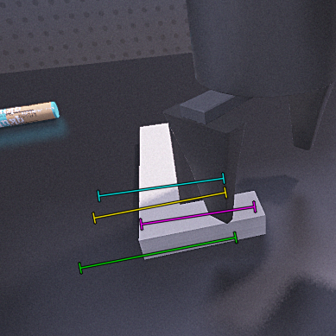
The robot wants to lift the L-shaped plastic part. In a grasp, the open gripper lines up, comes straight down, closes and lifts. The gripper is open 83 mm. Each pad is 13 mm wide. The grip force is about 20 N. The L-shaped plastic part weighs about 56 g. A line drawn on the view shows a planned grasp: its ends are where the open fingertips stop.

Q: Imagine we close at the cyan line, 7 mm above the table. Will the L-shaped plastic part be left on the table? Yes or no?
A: No
